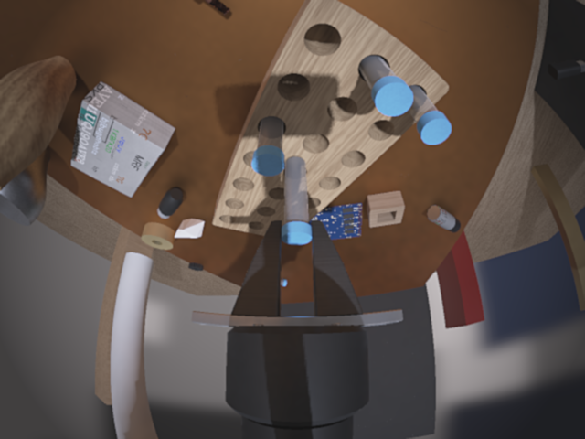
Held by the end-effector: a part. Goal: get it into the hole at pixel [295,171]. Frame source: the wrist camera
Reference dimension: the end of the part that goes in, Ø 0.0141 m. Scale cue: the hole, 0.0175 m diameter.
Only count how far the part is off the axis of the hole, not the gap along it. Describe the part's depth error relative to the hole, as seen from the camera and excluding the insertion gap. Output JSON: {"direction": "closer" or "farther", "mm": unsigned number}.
{"direction": "closer", "mm": 11.3}
